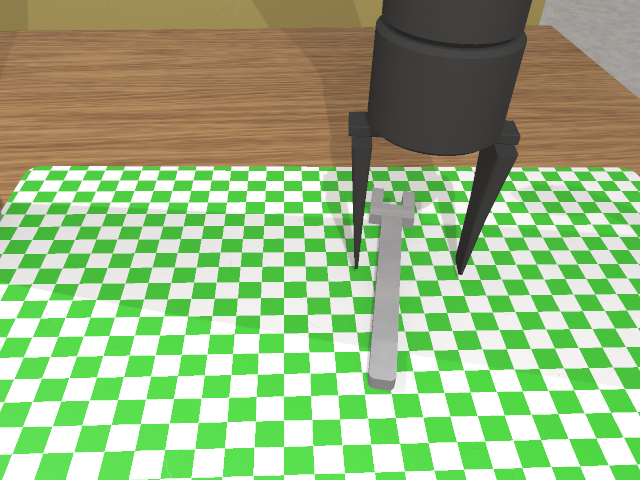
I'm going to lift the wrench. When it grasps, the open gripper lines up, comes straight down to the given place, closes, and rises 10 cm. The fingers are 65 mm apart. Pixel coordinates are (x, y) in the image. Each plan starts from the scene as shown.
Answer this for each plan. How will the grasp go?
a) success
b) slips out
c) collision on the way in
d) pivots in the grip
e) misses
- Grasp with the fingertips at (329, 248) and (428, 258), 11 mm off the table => e
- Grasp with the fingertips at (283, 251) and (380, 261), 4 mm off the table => c
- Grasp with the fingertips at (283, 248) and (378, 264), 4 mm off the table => c
